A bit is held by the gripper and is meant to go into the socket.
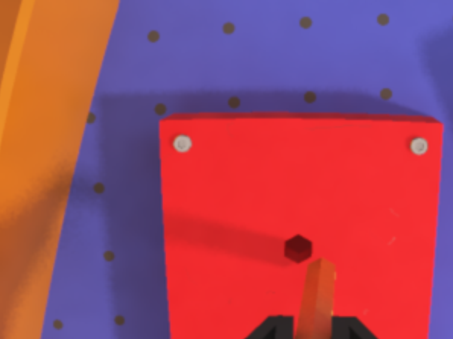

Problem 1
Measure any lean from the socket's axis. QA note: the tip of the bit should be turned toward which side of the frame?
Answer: Left

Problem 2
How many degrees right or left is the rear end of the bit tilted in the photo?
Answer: 2° left.

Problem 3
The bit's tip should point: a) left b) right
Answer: a

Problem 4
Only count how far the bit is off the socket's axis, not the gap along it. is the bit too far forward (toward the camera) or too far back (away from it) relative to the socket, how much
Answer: too far back, 3.2 mm

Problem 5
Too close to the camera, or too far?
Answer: Too far.

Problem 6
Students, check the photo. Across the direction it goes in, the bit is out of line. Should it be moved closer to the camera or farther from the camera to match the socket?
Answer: Closer

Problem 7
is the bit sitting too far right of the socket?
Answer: yes
